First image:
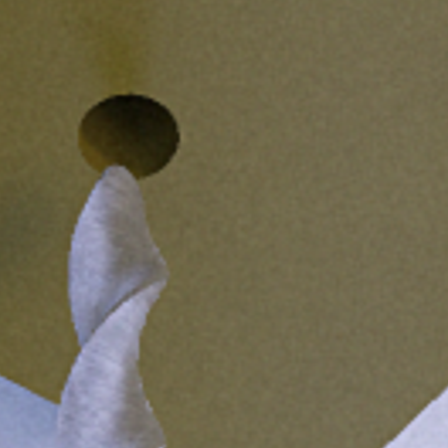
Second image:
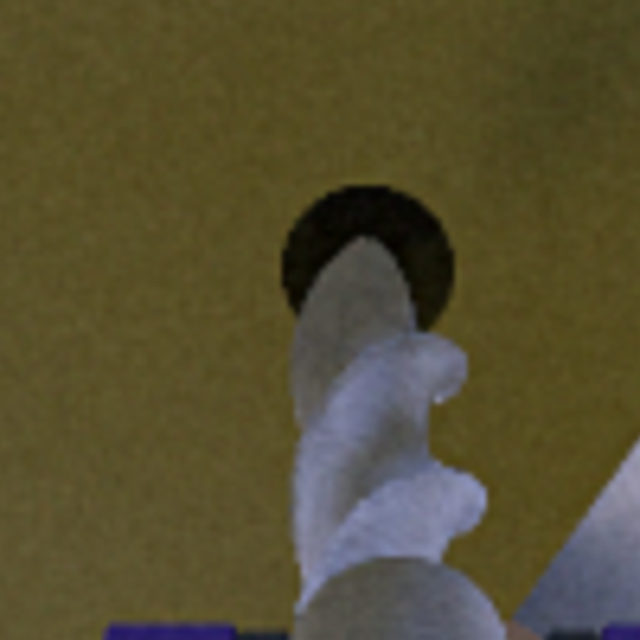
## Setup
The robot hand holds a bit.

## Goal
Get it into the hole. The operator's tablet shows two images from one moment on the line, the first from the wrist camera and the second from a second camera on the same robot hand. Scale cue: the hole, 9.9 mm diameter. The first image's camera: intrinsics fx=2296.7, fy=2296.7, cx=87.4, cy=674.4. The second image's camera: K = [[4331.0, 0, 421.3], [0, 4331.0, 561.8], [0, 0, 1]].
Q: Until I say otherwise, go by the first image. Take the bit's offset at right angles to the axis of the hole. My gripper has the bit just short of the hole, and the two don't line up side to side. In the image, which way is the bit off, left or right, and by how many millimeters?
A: Left, 0.6 mm

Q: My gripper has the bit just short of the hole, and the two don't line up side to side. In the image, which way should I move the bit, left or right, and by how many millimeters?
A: Right, 0.6 mm

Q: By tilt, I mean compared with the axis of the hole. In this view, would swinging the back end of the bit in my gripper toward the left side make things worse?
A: Yes

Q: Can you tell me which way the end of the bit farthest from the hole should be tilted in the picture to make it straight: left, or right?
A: Right
